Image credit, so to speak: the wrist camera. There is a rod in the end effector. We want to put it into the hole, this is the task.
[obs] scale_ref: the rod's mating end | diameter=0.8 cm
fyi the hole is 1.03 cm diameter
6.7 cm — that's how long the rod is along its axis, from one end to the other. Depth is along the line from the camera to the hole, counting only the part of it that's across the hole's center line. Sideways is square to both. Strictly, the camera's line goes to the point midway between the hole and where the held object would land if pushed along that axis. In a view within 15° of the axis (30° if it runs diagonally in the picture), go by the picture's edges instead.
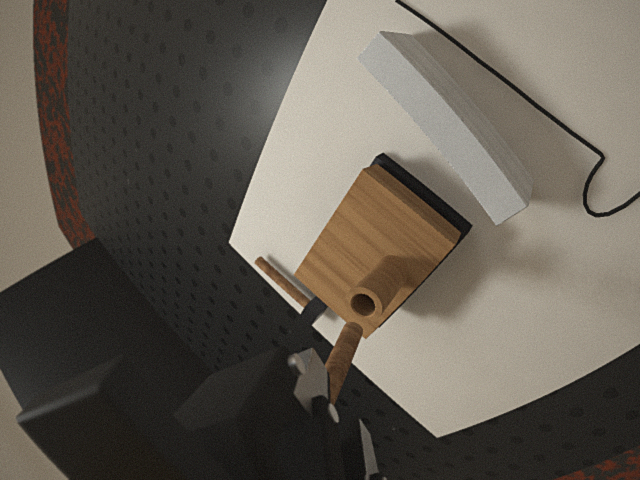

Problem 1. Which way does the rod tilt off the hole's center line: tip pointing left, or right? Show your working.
Tip at (353,329)
20 mm back along its center line: (338,363)
If it were straight, that would be at (328,358)
The difference has a component of 10.9 px right
At about 2.88 px/mm, that's 10.9 / 2.88 = 3.8 mm
Its tail end leans asin(3.8 / 20) = 11° that way, so its tip points left
=> left
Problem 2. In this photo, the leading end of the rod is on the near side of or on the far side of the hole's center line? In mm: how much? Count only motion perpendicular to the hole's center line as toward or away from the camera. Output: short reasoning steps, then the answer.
Tip at (353,329), hole at (363,305)
Gap along the axis ≈ 12.8 mm
Pushed straight in, it lands at (366,313)
Its miss has a component of 4.2 px to the far side
Scale that way ≈ 1.93 px/mm
Offset = 4.2 / 1.93 = 2.2 mm
=> 2.2 mm to the far side
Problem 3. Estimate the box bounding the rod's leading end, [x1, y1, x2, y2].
[344, 322, 362, 336]
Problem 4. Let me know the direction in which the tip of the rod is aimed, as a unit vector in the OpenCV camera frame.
[0.33, -0.40, 0.86]
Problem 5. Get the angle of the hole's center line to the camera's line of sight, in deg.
37
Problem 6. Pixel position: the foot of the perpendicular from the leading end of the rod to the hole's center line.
(349,320)
